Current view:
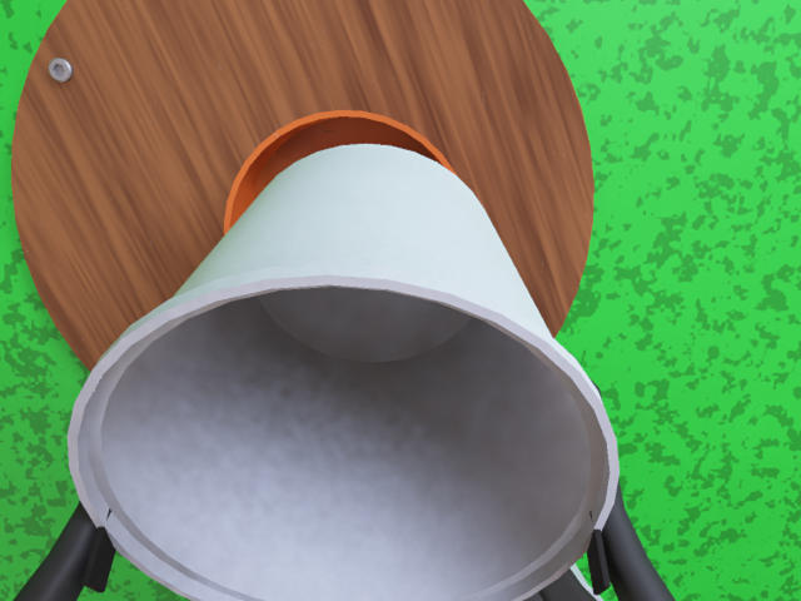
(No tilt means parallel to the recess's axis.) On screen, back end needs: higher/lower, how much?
Higher, 18°
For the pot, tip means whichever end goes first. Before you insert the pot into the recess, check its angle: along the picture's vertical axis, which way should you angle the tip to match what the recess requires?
Down
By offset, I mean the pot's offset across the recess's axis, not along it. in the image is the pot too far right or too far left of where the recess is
too far right
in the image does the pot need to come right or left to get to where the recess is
left
